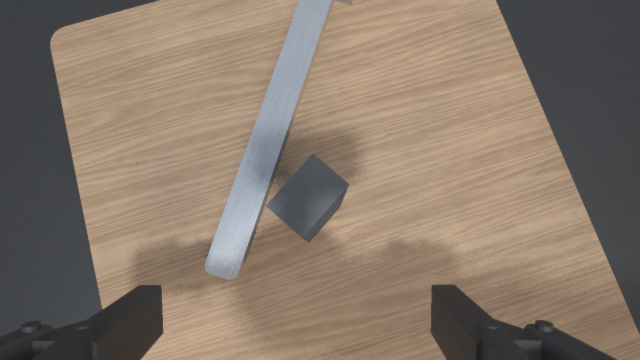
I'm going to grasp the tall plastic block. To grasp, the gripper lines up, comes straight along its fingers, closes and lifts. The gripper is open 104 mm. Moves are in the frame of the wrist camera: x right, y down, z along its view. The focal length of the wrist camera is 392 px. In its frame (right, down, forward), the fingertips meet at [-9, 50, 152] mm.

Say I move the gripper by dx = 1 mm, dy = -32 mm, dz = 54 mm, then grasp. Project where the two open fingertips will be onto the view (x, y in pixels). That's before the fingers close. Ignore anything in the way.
[206, 214] and [404, 214]

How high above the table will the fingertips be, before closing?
45 mm

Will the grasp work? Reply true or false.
true
